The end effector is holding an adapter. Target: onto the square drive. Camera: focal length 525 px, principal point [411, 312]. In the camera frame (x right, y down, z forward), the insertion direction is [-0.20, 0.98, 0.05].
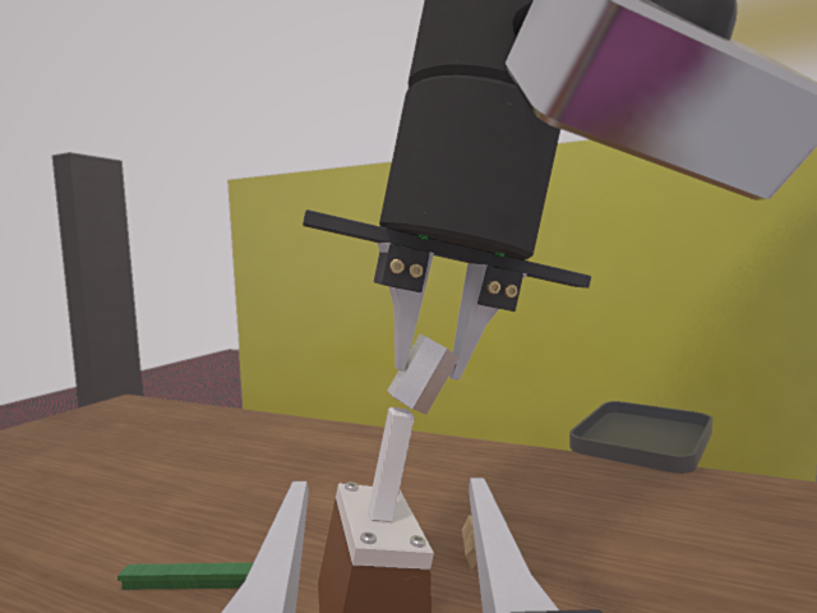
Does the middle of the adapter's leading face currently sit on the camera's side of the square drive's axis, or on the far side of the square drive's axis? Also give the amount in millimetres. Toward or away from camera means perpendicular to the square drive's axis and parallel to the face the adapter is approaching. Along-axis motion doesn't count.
Unclear from this view: somewhere between 2.0 mm to the camera's side and 8.0 mm to the far side. I'd look again from closer, or from another side.
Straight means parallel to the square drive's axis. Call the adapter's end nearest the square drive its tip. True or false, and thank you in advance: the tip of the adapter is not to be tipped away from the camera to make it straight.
False
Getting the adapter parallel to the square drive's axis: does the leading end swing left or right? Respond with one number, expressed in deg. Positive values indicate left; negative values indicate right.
-18
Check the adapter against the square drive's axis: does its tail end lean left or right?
right
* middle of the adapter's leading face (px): [406, 402]
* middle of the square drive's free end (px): [401, 410]
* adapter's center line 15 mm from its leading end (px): [423, 372]
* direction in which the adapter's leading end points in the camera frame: [-0.50, 0.87, -0.05]
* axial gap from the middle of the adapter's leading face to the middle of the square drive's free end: 3.0 mm
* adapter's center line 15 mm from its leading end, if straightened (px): [413, 369]
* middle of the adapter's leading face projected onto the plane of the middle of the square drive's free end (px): [405, 409]
